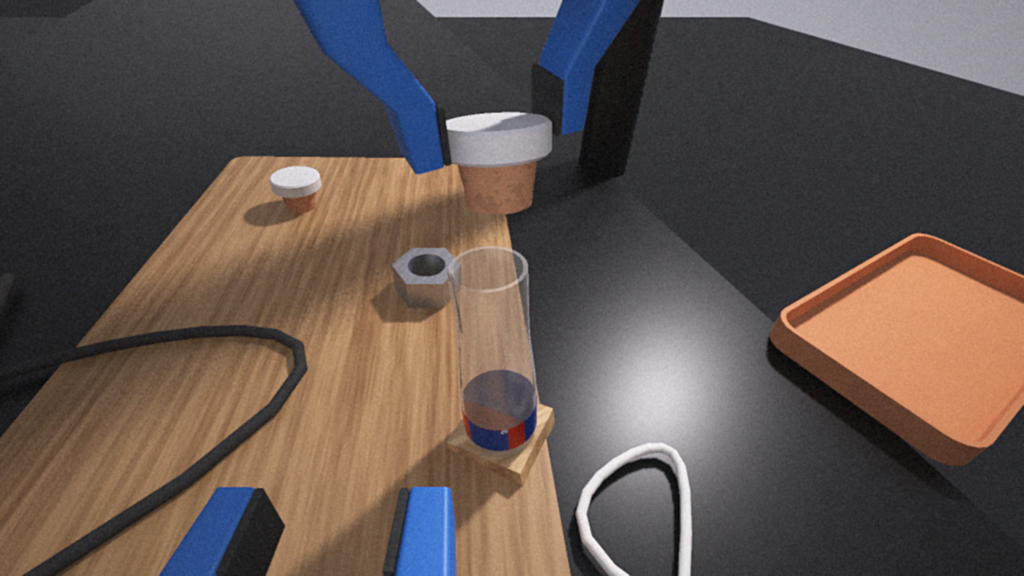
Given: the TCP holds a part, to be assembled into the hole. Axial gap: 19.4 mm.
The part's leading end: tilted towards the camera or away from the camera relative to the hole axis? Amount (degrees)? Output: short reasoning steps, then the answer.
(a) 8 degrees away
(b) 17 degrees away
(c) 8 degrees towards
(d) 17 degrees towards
If it were straight, the part would be seen about 63° from end-on
It's seen about 71° from end-on
Its rear end leans 71 - 63 = 8° away from the camera, so its leading end points towards the camera
So: c

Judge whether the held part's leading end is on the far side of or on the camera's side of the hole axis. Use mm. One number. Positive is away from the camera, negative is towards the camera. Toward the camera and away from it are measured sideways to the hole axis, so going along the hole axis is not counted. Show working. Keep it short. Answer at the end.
Leading end at [499, 203], hole at [487, 267]
Gap along the axis ≈ 19.4 mm
Pushed straight in, it lands at [503, 258]
Its miss has a component of 7.7 px away from the camera
Scale that way ≈ 1.79 px/mm
Offset = 7.7 / 1.79 = 4.3 mm
So: 4.3

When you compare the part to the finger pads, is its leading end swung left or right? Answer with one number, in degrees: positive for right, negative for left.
-6

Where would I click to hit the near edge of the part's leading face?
[501, 214]

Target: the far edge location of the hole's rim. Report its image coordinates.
[486, 248]

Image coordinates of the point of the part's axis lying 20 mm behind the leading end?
[495, 132]

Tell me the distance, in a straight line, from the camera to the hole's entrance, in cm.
14.4 cm

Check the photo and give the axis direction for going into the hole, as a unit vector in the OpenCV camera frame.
[0.04, 0.81, 0.59]
